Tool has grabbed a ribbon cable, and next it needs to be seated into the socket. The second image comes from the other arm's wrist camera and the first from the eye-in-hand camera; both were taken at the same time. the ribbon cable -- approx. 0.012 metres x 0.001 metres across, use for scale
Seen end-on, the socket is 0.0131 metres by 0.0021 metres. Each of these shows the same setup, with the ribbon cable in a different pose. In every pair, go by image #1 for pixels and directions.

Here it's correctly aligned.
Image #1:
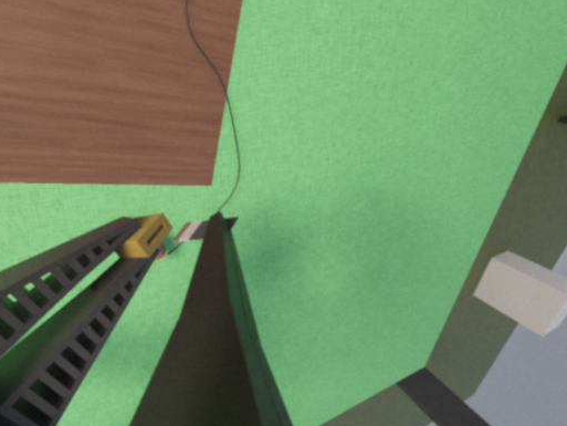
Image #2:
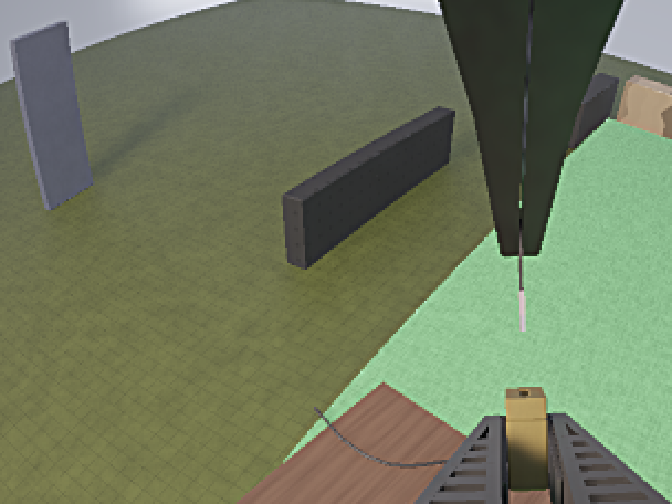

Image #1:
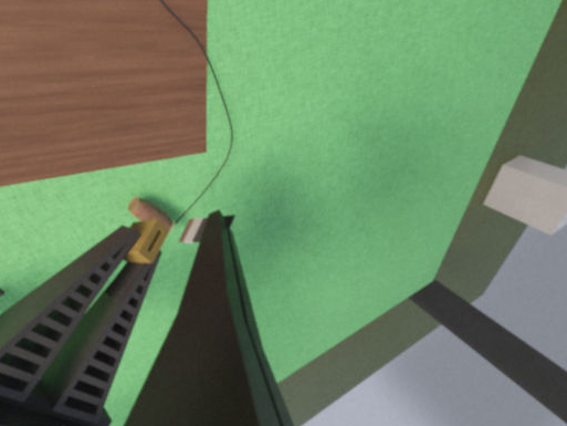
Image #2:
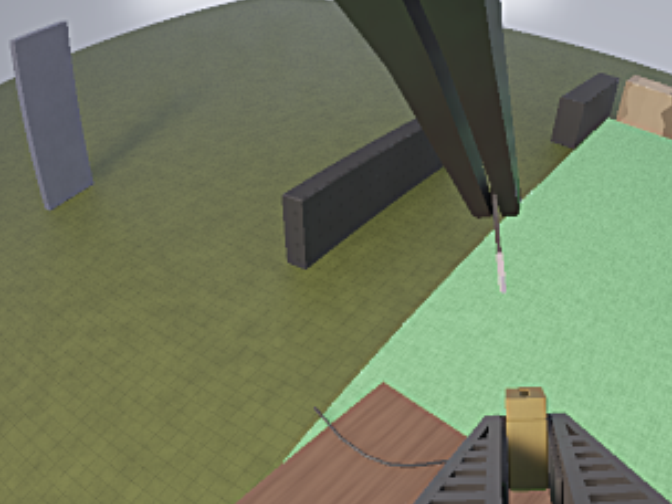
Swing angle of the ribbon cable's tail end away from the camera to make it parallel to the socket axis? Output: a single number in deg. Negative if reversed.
6
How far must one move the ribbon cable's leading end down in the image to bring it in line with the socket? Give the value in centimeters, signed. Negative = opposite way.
0.36
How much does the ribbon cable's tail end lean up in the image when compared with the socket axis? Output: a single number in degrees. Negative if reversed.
-1
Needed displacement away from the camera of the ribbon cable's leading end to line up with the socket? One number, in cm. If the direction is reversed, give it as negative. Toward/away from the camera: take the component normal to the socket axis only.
0.32
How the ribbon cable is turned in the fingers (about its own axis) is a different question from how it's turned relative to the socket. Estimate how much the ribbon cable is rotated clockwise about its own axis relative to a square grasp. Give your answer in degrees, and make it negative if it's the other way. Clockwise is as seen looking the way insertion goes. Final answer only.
-17
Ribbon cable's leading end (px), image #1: (184, 230)
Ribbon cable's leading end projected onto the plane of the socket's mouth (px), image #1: (149, 233)
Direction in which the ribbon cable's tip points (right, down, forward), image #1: [-0.68, 0.09, 0.73]
